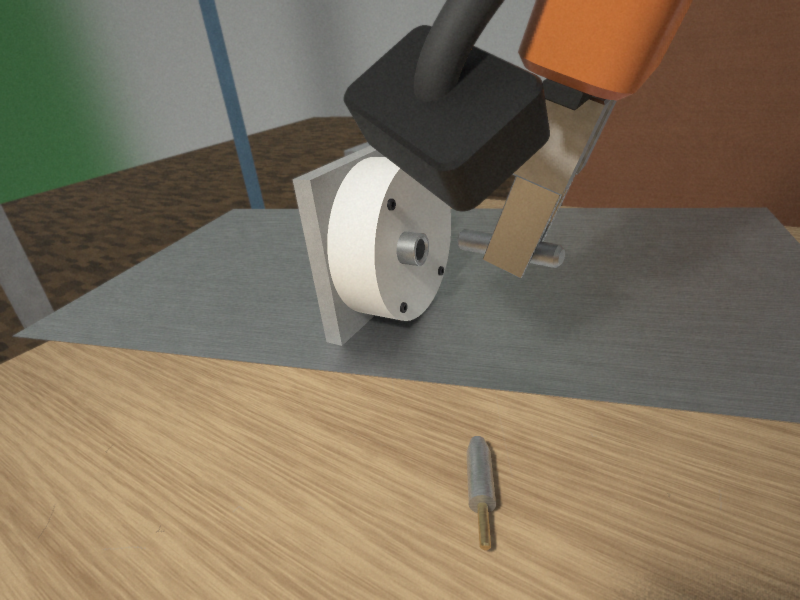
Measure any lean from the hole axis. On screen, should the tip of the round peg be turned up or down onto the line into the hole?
down

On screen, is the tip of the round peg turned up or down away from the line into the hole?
up

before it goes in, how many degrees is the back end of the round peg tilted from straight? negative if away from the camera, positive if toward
+8.4°

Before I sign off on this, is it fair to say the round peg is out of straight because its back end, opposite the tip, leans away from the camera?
No

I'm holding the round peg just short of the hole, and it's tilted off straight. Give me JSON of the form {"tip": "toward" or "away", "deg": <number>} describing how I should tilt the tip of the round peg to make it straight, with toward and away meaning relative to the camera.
{"tip": "toward", "deg": 8.4}

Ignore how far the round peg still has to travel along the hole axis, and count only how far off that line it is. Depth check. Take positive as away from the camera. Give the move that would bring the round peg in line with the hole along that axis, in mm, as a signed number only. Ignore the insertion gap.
-3.7

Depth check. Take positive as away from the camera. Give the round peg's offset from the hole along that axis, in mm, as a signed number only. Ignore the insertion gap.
+3.7

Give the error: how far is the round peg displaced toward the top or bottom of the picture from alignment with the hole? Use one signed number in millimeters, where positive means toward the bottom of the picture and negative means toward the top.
-8.5 mm

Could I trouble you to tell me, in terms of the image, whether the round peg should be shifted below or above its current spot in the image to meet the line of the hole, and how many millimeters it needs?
Below, 8.5 mm
